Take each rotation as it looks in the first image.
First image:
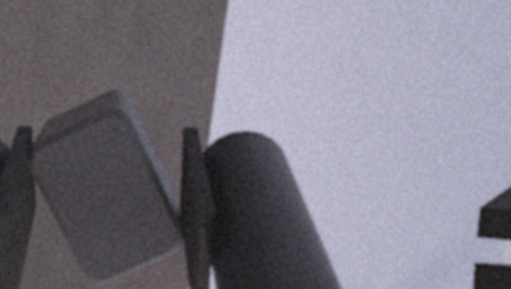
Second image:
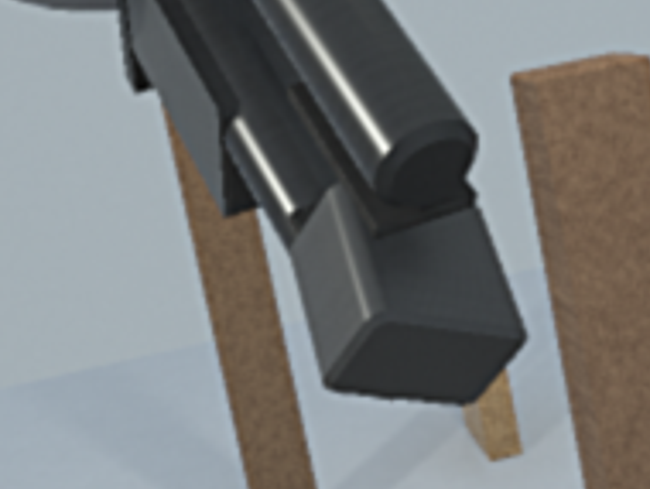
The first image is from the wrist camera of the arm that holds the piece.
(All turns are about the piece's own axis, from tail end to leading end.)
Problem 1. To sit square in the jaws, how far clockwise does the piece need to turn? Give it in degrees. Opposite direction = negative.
26
